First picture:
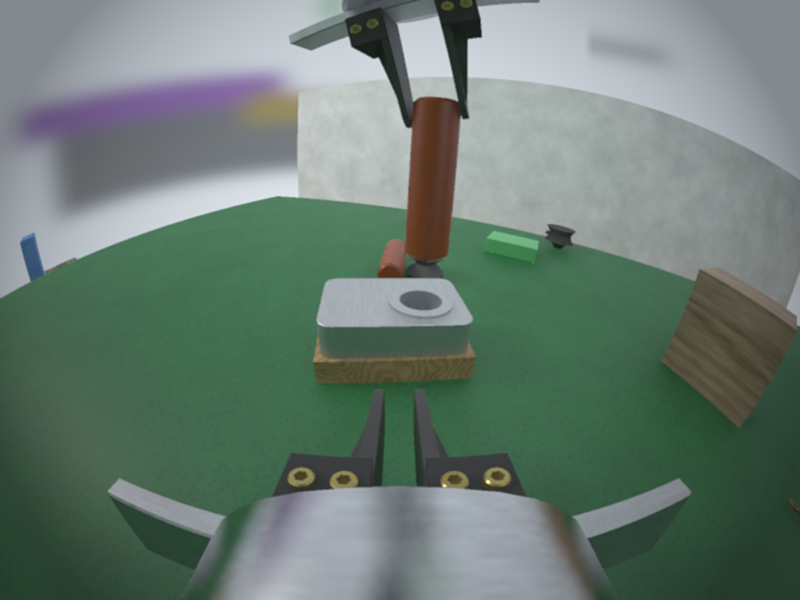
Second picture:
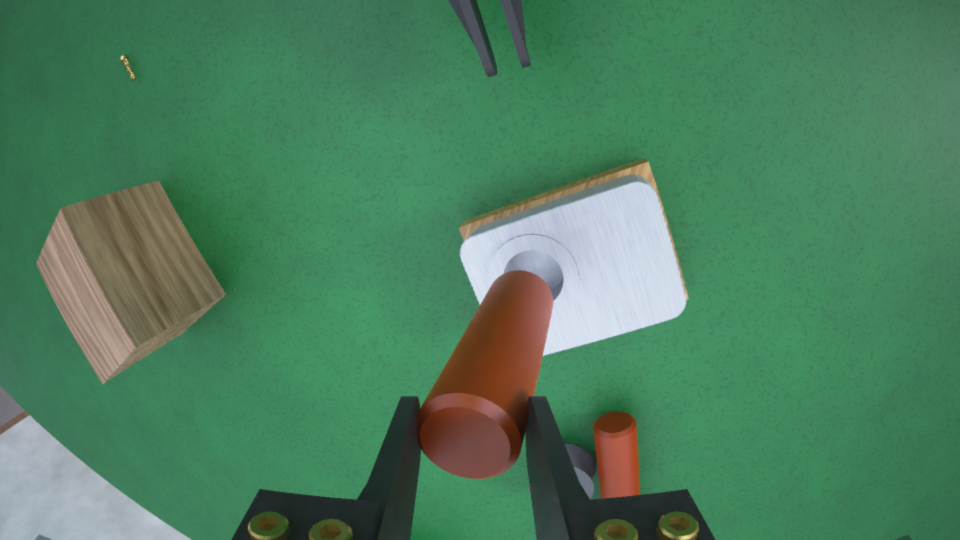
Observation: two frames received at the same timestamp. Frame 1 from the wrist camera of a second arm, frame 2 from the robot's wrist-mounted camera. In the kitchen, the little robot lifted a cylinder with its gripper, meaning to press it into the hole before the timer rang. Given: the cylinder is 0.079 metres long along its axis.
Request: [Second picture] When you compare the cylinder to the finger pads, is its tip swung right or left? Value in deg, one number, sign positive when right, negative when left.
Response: +13

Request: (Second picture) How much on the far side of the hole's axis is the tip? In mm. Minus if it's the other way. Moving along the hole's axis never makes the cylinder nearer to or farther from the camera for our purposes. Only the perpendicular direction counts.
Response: -2.0

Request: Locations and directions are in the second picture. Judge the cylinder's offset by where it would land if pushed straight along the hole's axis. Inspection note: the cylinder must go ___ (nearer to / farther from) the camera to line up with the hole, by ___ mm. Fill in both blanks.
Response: Farther from, 2.0 mm
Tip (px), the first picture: (426, 254)
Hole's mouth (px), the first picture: (420, 299)
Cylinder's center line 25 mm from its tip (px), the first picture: (429, 207)
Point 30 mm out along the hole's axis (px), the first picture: (425, 249)
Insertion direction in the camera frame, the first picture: [-0.05, 0.88, 0.47]
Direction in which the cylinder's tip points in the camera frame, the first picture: [-0.05, 0.88, 0.47]
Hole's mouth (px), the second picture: (533, 279)
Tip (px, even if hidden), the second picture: (520, 299)
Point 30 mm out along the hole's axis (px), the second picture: (522, 309)
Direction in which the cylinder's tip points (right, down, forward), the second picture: [0.23, -0.30, 0.92]
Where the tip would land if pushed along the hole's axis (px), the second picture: (530, 273)
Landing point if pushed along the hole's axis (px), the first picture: (421, 302)
